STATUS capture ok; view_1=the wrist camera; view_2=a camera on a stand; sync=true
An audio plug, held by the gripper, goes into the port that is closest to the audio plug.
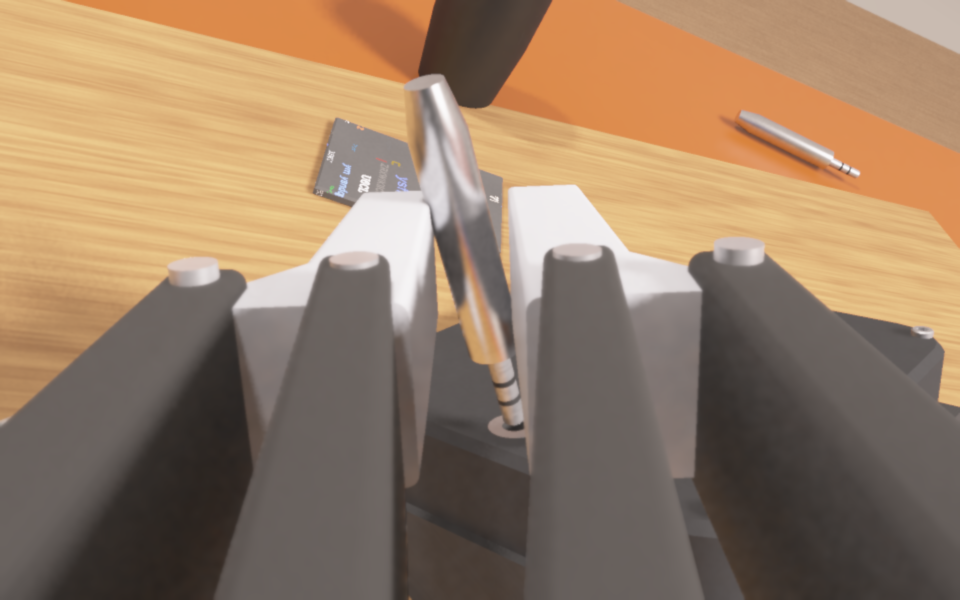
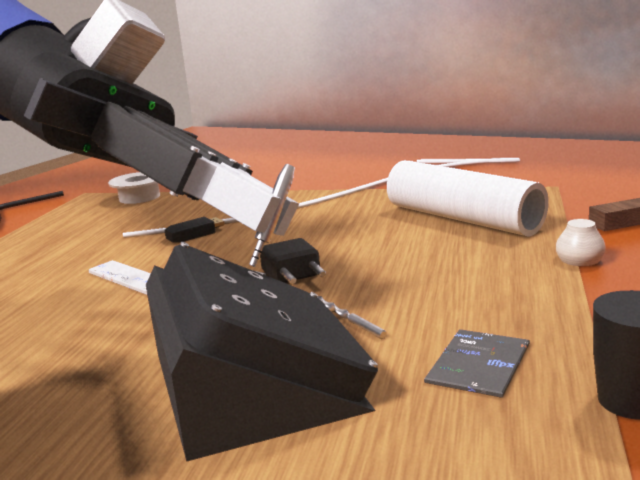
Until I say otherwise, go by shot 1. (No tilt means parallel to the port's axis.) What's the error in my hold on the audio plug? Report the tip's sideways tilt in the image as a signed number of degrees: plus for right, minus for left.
10.6°
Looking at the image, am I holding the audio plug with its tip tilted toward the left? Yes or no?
No
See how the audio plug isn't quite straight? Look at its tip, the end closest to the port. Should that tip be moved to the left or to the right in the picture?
Left
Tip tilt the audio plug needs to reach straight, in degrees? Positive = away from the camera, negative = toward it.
-12.5°
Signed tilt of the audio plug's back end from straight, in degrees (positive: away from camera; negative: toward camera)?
-12.5°
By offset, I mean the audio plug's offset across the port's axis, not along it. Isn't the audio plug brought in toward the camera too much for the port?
Yes
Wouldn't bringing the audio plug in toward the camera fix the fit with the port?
No
